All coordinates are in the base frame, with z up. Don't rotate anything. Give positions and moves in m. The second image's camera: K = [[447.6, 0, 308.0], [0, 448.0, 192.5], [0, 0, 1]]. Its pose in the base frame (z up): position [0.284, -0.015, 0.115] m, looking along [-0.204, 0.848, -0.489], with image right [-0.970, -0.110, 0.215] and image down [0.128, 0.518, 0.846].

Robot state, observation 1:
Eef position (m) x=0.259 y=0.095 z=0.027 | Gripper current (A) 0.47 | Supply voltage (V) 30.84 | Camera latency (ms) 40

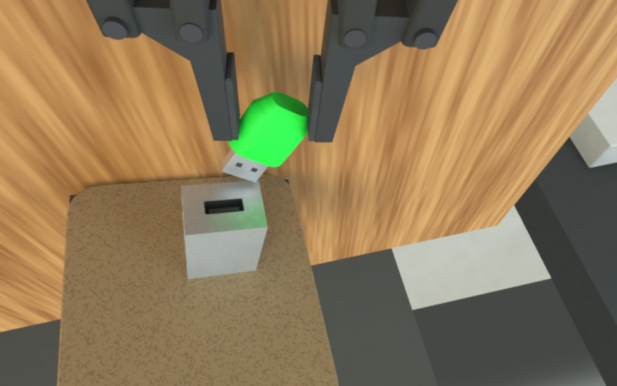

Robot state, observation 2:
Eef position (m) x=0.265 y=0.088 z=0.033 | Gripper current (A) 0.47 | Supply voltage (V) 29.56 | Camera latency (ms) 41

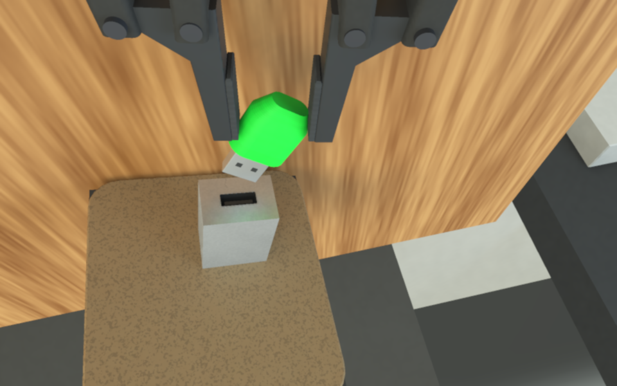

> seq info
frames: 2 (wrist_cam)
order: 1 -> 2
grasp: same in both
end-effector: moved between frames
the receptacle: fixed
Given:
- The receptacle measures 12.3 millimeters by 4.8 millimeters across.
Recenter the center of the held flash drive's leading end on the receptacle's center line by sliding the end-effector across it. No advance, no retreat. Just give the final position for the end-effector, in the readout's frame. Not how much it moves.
x=0.265 y=0.088 z=0.037

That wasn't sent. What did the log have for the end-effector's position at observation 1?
x=0.259 y=0.095 z=0.027

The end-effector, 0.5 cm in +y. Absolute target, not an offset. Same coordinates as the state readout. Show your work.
Now at x=0.265 y=0.088 z=0.033
Move by x=0.000 y=0.005 z=0.000
x: 0.265 + 0.000 = 0.265
y: 0.088 + 0.005 = 0.093
z: 0.033 + 0.000 = 0.033
So: x=0.265 y=0.093 z=0.033
